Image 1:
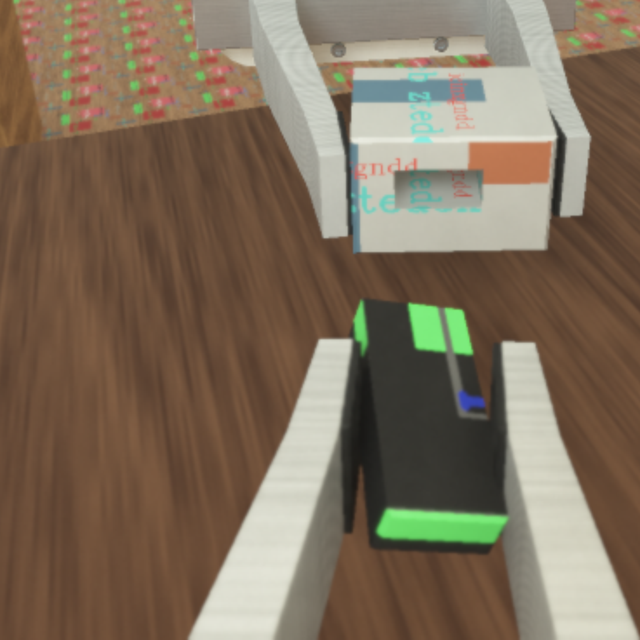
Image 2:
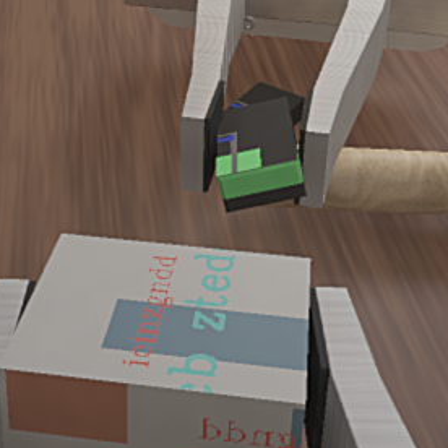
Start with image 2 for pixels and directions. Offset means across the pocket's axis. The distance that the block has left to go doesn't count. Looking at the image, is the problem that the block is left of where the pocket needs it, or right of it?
It's right of it.
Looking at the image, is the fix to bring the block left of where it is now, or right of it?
The fix is to bring it left.
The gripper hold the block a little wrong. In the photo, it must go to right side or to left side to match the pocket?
Left side
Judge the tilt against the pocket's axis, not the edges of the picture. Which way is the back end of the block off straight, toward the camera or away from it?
Away from the camera, by 6°.
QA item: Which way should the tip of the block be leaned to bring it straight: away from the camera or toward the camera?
The tip should be leaned 6° away from the camera.
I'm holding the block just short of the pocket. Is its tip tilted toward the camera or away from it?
Toward the camera.
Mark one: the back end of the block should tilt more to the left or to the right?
right
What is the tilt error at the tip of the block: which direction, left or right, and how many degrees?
Right, 5°
